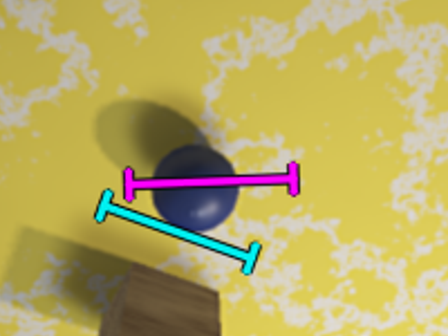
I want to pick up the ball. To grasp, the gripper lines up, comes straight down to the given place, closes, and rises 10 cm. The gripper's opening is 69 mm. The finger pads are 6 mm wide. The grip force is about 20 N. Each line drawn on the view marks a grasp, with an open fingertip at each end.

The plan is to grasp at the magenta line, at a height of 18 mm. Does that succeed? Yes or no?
Yes
